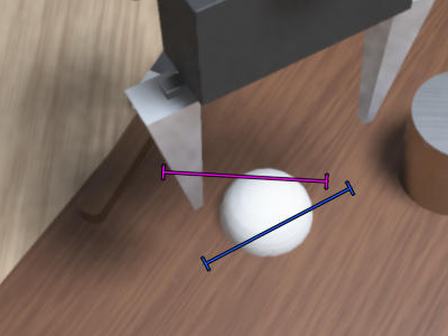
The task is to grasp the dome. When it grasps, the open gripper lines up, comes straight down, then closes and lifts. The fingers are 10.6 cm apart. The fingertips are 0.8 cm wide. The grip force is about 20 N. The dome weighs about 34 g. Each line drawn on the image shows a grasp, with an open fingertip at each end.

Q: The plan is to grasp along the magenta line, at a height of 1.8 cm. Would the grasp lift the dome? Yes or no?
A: No
